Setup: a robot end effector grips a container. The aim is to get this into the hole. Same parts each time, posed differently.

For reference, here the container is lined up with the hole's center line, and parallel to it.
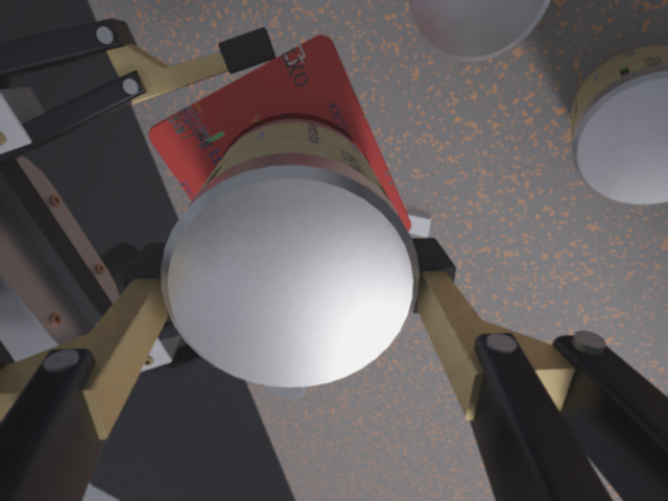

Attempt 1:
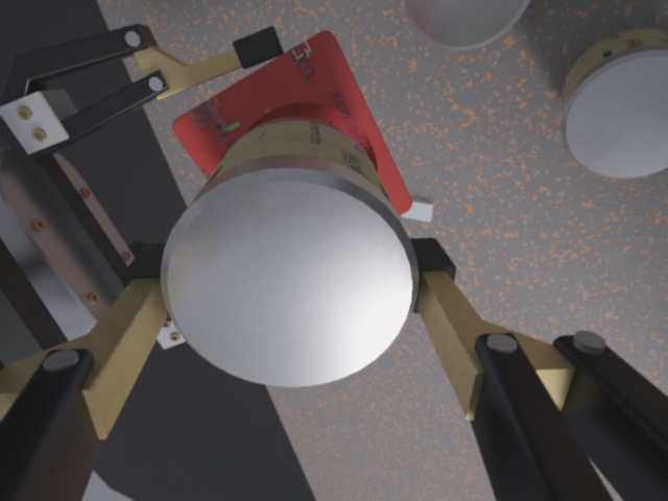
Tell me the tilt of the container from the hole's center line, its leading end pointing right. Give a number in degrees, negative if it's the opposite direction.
1
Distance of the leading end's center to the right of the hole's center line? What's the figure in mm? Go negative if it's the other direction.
-2.8
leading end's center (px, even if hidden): (298, 199)
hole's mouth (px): (306, 178)
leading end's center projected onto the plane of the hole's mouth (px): (299, 180)
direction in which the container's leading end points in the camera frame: [-0.05, -0.46, 0.89]

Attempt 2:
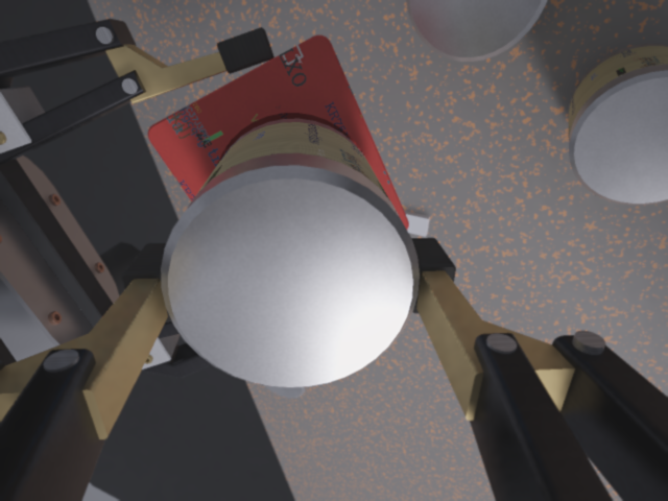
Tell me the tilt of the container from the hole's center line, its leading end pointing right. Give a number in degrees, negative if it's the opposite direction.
0
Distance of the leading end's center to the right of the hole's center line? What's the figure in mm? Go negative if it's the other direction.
0.7
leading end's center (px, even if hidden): (296, 201)
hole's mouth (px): (294, 195)
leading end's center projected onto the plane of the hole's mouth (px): (296, 194)
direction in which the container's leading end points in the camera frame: [-0.07, -0.44, 0.89]

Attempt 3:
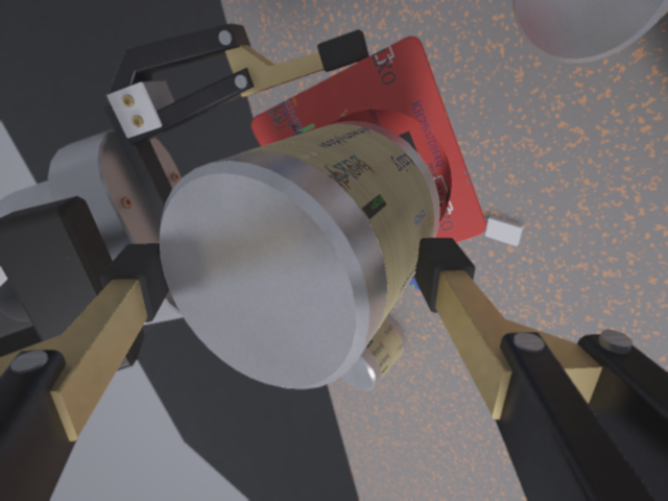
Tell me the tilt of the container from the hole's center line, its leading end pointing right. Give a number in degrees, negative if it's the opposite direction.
15
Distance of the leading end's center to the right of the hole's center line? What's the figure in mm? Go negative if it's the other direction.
-3.2
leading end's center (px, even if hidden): (358, 205)
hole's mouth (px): (374, 187)
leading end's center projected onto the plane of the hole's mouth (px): (365, 187)
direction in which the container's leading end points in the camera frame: [0.45, -0.39, 0.81]
